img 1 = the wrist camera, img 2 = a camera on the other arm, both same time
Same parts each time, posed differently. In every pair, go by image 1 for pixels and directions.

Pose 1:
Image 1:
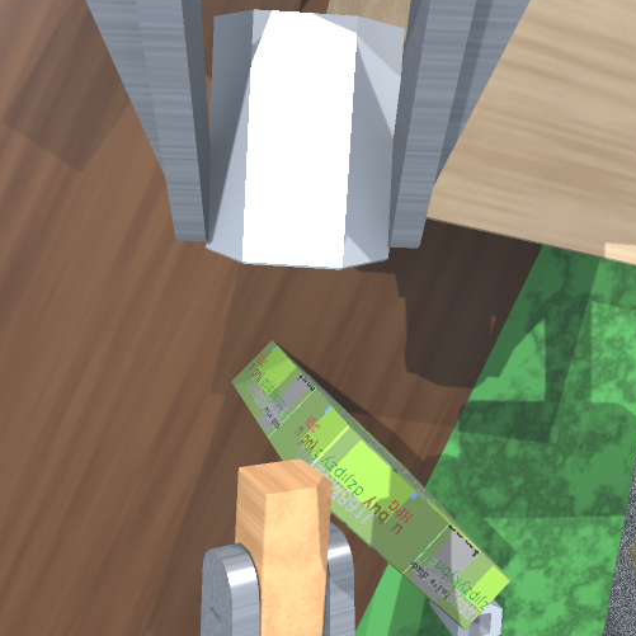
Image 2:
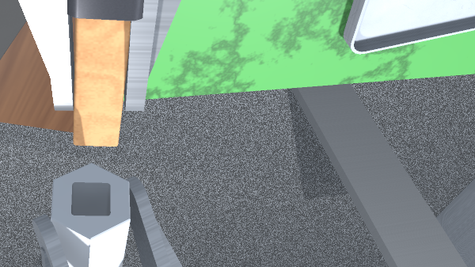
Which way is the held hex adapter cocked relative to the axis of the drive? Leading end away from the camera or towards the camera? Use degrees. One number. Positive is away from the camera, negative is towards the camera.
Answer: 0
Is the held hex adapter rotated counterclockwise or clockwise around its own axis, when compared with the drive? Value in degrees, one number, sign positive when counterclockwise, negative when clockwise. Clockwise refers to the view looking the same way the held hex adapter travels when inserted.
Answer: 0
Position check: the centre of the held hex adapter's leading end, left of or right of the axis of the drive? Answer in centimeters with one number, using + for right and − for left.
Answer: 0.00
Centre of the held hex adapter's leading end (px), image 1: (296, 254)
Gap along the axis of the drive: 2.91 cm

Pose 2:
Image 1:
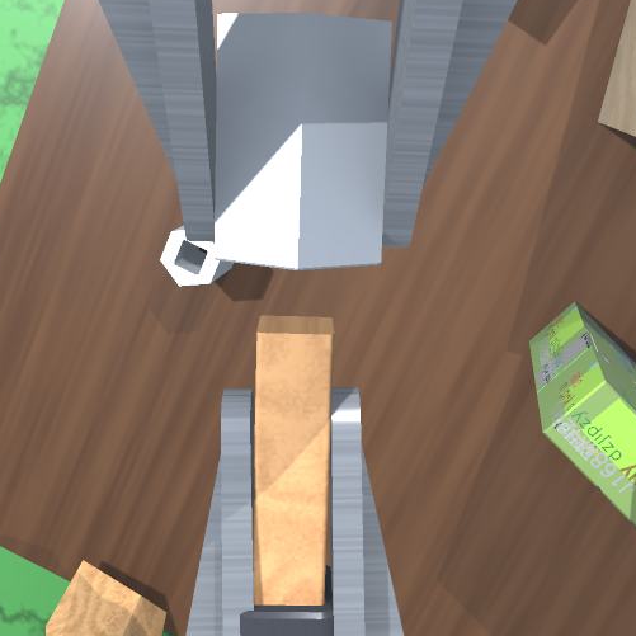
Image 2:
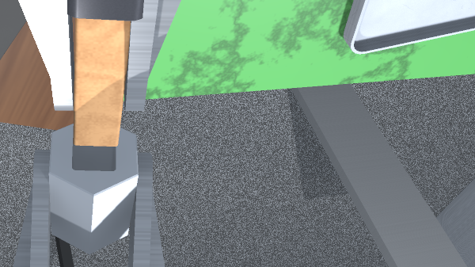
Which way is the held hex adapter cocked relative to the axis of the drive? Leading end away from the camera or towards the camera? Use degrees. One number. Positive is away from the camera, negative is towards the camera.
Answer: 0
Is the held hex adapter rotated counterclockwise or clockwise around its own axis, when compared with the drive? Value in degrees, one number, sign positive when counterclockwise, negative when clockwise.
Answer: 0
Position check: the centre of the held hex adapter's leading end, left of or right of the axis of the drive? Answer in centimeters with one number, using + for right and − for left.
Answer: 0.00
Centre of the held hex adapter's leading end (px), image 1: (298, 255)
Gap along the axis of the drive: 0.90 cm

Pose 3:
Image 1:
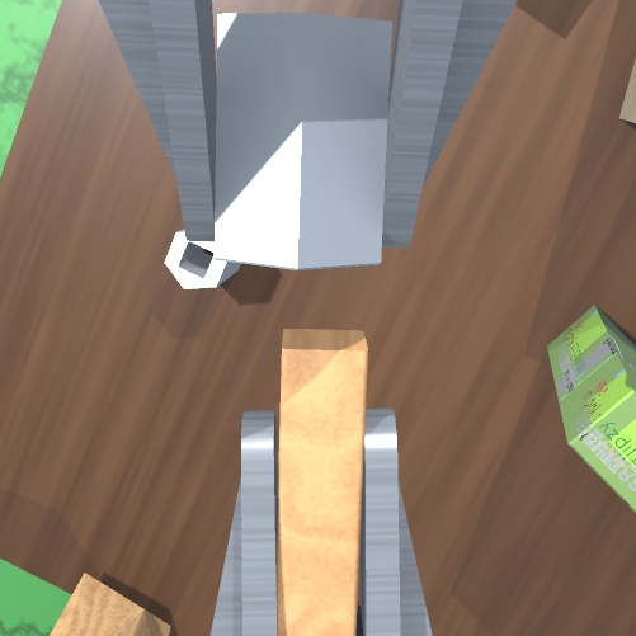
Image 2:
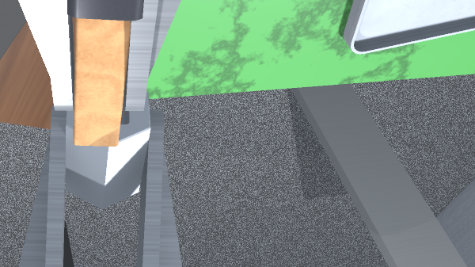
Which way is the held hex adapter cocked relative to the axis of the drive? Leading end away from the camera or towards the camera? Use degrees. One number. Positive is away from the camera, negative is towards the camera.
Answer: 0
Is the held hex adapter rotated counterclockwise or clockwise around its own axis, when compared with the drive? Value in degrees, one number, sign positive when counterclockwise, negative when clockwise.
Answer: 0
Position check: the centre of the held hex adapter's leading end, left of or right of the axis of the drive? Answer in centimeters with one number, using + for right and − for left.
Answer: -0.34
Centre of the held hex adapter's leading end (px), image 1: (298, 255)
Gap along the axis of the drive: 0.76 cm

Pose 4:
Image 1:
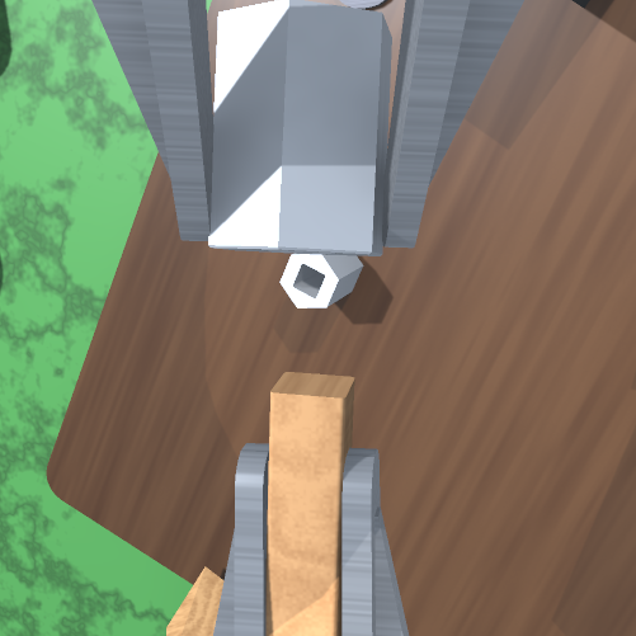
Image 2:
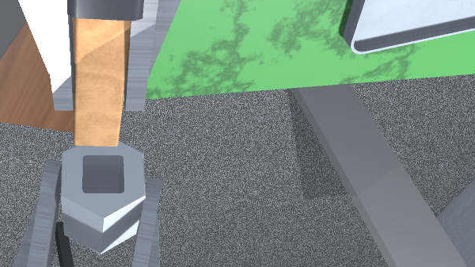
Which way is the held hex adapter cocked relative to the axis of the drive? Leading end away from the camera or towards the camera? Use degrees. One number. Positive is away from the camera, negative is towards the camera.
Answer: -10
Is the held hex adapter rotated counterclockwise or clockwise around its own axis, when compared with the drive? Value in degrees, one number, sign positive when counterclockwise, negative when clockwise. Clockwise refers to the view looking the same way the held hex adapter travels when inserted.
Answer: -1
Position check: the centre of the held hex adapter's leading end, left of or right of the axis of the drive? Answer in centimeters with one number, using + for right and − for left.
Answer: -0.25
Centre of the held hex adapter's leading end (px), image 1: (298, 252)
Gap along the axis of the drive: 1.70 cm

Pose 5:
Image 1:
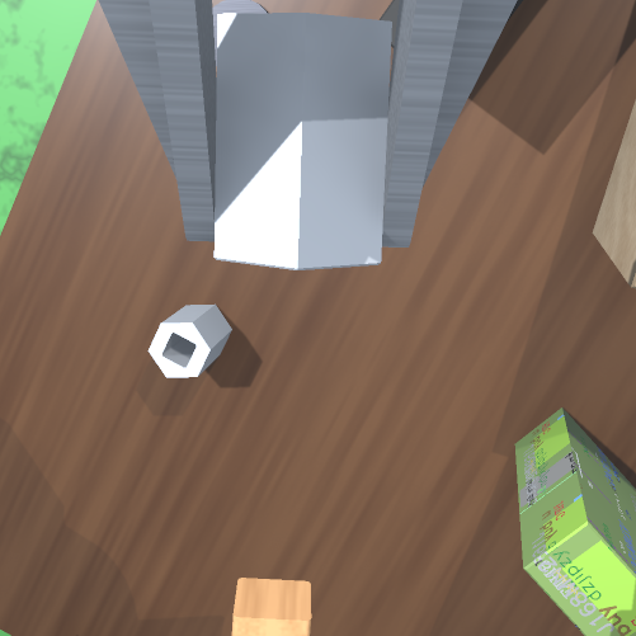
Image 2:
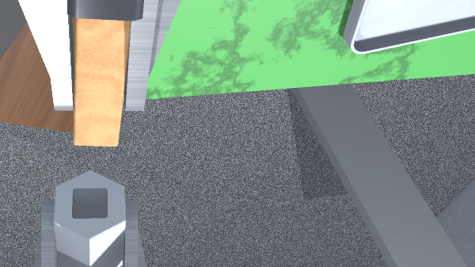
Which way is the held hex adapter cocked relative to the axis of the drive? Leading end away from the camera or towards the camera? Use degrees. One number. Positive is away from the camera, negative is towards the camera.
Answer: 0
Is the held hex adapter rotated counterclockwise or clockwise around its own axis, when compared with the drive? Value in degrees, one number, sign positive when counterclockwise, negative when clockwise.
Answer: 0
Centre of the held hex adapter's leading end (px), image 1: (298, 255)
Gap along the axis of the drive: 4.27 cm
